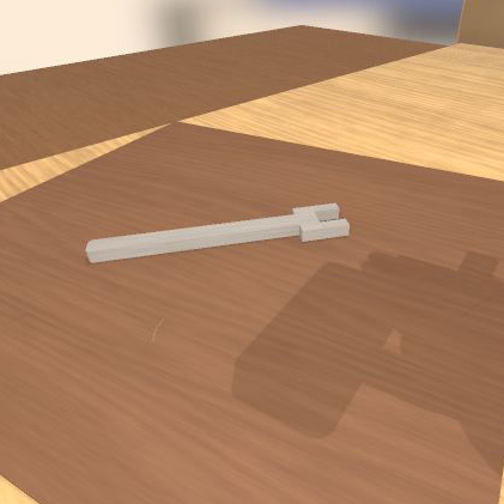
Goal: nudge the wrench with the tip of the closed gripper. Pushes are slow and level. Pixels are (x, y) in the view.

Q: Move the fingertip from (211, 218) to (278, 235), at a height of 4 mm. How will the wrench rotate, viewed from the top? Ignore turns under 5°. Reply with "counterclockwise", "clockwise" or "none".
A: clockwise
